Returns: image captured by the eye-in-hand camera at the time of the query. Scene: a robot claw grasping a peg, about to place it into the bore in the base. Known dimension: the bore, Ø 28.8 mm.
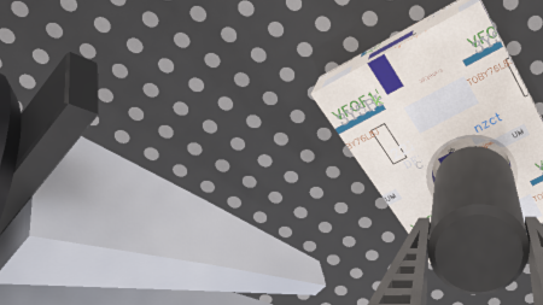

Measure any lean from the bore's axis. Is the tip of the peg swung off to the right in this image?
Yes.

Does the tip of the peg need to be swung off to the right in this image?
No.

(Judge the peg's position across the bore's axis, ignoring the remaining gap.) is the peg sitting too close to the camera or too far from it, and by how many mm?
too close to the camera, 2.2 mm

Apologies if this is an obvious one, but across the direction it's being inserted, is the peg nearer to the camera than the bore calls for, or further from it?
nearer

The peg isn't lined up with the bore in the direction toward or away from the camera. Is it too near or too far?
Too near

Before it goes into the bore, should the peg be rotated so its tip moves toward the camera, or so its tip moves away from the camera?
It should be rotated so its tip moves toward the camera.
